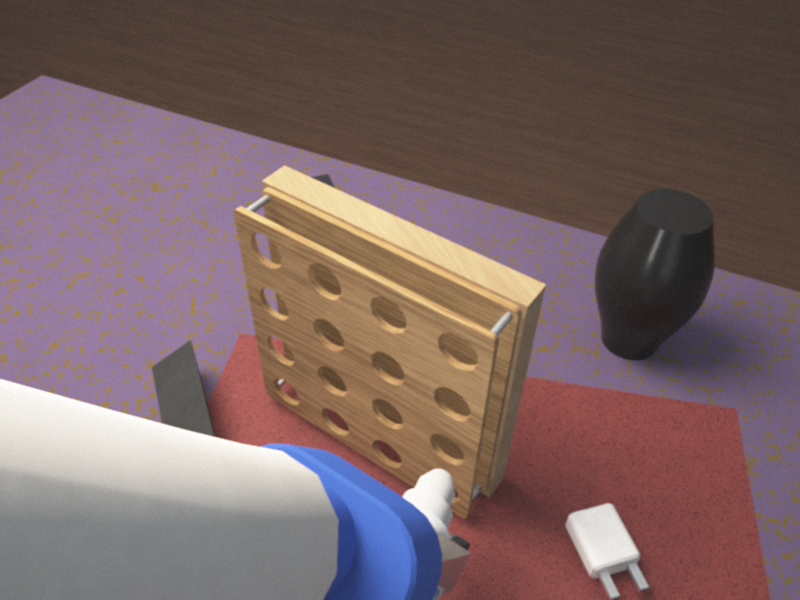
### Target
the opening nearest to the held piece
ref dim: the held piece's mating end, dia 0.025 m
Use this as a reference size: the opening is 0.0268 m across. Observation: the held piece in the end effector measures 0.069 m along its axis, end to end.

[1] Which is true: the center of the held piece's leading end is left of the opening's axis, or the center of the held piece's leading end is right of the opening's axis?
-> right
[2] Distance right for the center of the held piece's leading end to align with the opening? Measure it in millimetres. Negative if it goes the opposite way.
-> -8.6
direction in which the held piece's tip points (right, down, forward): [0.39, -0.54, 0.74]
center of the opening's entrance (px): [446, 449]
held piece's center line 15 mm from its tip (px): [433, 494]
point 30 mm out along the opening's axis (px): [421, 481]
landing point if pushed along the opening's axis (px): [457, 456]
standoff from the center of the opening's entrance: 19.7 mm
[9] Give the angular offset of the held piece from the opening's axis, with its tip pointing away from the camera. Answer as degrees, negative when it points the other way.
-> +11
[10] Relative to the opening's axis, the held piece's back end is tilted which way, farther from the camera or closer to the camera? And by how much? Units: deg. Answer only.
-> 11° closer
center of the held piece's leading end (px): [441, 477]
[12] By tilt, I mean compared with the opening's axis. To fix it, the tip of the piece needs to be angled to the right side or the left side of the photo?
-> It needs to be angled to the right side.
